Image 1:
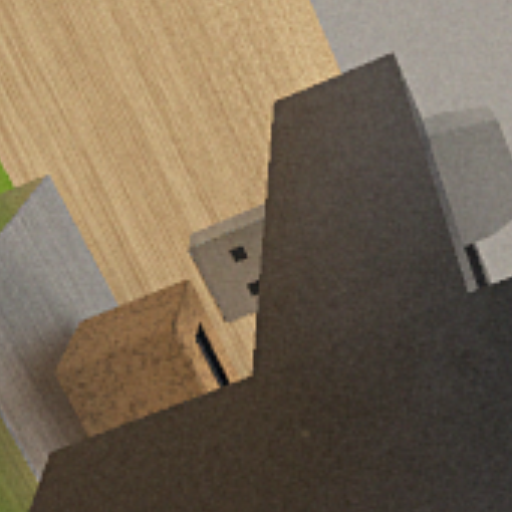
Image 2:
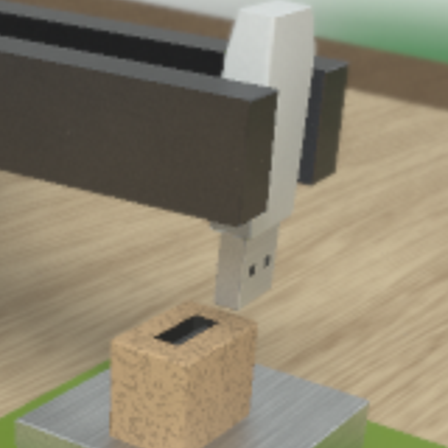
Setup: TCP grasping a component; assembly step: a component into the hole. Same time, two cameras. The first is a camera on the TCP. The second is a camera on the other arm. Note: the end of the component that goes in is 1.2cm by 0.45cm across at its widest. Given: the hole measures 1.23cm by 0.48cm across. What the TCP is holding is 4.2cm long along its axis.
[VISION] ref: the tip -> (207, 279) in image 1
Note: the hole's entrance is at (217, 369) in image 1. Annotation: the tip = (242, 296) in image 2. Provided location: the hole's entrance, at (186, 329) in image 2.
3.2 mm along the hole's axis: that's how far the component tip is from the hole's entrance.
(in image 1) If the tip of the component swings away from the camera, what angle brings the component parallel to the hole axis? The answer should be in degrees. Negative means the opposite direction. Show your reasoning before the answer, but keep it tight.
If it were straight, the component would be seen about 74° from end-on
It's seen about 76° from end-on
Its rear end leans 76 - 74 = 2° away from the camera, so its tip points toward the camera
=> 2
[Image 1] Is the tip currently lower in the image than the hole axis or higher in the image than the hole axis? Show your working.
Tip at (207, 279), hole at (217, 369)
Gap along the axis ≈ 3.2 mm
Pushed straight in, it lands at (185, 288)
Its miss has a component of 87.5 px up in the image
Scale that way ≈ 7.82 px/mm
Offset = 87.5 / 7.82 = 11.2 mm
=> Higher
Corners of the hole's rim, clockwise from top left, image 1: (199, 321), (238, 398), (235, 418), (194, 339)
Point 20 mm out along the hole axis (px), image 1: (359, 315)
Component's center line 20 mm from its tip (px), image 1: (349, 221)
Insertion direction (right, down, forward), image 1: [-0.91, 0.38, 0.13]
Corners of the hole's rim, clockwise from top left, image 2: (151, 337), (195, 314), (220, 322), (177, 346)
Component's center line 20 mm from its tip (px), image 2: (257, 169)
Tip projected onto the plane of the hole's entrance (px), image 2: (241, 315)
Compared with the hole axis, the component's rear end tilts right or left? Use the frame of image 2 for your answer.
Right
